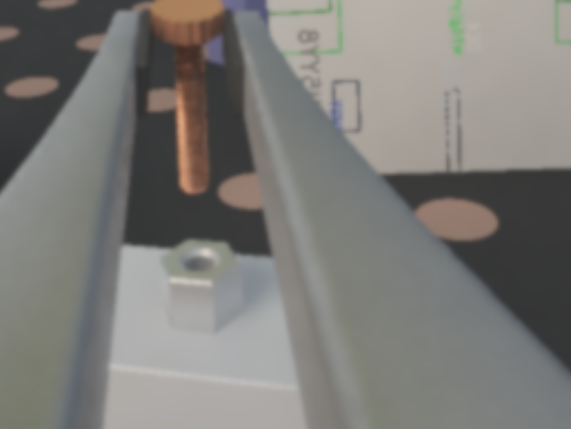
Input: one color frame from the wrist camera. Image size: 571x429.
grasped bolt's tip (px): (194, 185)
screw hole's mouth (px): (199, 259)
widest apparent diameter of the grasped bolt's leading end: 27 px
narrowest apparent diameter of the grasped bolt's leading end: 17 px
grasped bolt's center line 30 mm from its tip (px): (188, 29)
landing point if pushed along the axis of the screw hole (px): (198, 242)

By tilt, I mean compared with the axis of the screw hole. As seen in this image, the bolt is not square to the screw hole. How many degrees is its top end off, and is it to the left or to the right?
1.5 degrees, to the right

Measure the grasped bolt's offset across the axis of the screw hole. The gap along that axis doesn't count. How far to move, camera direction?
5.4 mm toward the camera.

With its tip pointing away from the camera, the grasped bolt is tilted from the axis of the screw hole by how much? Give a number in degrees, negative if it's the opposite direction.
9.0

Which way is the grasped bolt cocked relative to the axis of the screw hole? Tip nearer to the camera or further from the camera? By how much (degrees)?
further, 9.0 deg
